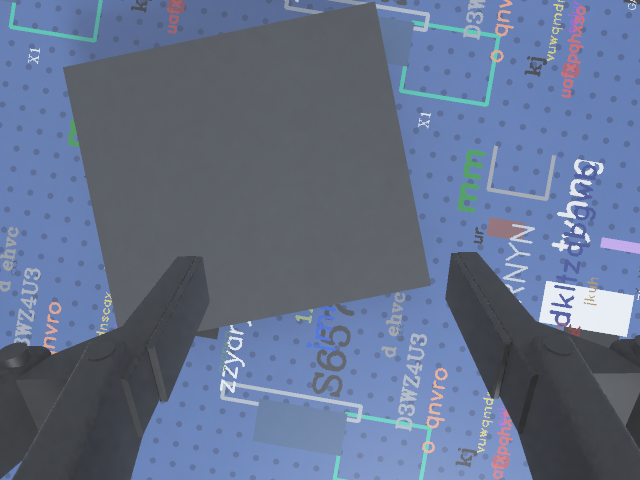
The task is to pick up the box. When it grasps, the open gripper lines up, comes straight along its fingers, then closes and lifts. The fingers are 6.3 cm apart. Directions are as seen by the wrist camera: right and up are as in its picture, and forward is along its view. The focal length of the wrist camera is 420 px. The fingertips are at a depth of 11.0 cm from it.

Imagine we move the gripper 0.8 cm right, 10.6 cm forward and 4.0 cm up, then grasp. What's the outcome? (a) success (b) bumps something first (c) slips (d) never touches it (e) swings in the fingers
b

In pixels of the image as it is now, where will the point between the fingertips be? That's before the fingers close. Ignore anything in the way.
[338, 181]

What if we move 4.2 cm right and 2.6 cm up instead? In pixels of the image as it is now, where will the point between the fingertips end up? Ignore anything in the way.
[487, 178]

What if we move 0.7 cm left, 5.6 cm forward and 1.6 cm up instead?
[306, 223]
